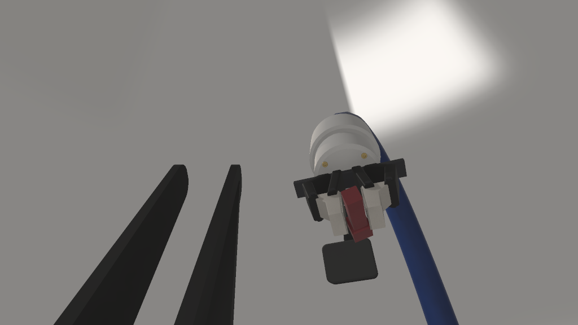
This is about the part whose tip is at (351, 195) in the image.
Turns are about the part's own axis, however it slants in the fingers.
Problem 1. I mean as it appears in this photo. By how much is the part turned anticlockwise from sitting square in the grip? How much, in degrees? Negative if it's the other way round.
+13

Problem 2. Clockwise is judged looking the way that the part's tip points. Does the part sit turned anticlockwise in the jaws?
no

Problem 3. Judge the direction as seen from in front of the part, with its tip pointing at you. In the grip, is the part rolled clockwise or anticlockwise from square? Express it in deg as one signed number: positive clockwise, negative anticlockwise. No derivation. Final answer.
-13

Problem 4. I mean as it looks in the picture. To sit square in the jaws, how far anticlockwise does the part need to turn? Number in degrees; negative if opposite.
-13
